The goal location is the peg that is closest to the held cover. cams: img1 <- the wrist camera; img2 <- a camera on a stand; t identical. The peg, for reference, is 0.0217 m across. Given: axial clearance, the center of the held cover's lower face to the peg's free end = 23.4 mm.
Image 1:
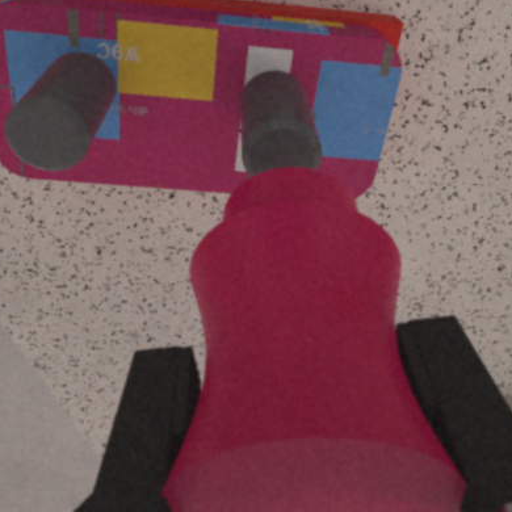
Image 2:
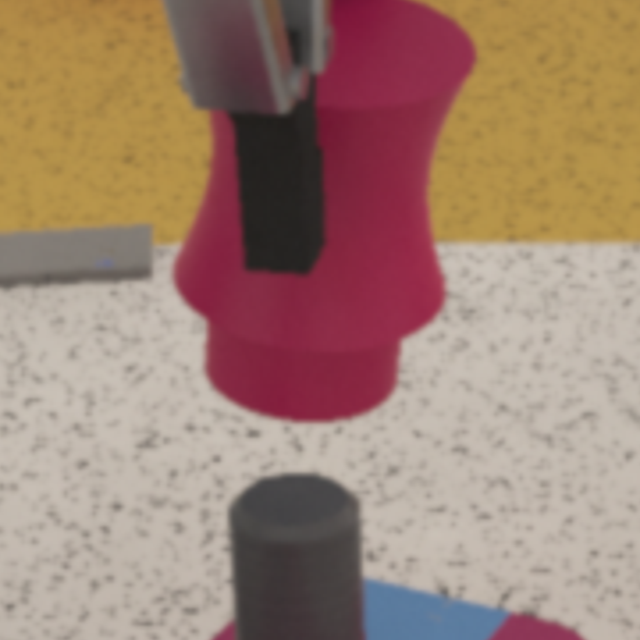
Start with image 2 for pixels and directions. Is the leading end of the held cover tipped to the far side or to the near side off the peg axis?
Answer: far side

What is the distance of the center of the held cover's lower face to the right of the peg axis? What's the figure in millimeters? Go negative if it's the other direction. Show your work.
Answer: Leading end at [300, 371], peg at [293, 498]
Gap along the axis ≈ 23.4 mm
Pushed straight on, it lands at [305, 500]
Its miss has a component of 12.0 px right
Scale that way ≈ 6.18 px/mm
Offset = 12.0 / 6.18 = 1.9 mm
So: 1.9

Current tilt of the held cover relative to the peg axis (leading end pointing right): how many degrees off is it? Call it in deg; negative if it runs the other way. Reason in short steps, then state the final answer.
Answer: Leading end at [300, 371]
50 mm back along its center line: [327, 86]
If it were straight, that would be at [288, 75]
The difference has a component of 39.0 px right
At about 6.69 px/mm, that's 39.0 / 6.69 = 5.8 mm
Its back end leans asin(5.8 / 50) = 7° that way, so its leading end points left
So: -7
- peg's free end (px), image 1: [282, 158]
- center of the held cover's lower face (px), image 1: [290, 218]
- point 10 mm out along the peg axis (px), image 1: [285, 178]
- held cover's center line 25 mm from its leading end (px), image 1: [297, 312]
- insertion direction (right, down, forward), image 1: [-0.03, -0.47, 0.88]
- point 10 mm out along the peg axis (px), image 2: [291, 444]
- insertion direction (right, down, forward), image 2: [0.06, 0.88, 0.47]
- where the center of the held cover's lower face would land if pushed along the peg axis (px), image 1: [282, 165]
